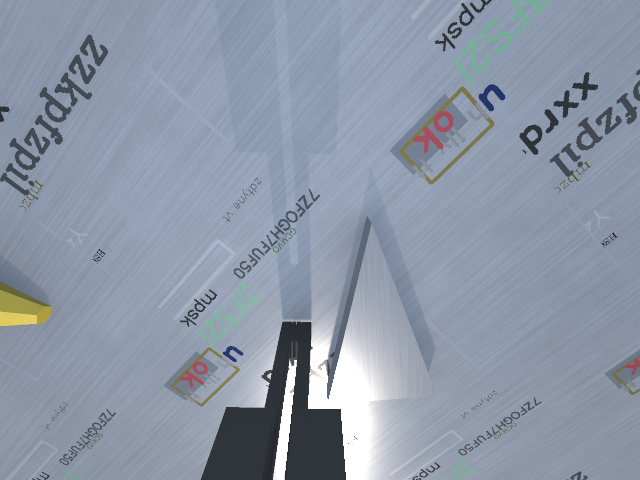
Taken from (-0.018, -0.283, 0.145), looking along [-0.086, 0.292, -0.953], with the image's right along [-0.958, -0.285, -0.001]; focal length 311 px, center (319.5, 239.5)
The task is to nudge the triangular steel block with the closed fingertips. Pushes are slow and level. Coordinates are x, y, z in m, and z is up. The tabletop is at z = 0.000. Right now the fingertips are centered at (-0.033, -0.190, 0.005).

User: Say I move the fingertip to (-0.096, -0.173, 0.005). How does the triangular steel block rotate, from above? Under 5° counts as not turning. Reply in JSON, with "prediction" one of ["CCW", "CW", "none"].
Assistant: {"prediction": "CCW"}

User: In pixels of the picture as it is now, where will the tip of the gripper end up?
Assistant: (397, 382)

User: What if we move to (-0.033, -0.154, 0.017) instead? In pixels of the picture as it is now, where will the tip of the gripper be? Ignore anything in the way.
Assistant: (276, 400)

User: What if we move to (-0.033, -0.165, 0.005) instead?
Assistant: (284, 367)

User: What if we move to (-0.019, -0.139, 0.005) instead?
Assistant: (249, 397)

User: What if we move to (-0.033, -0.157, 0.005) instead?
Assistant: (281, 378)
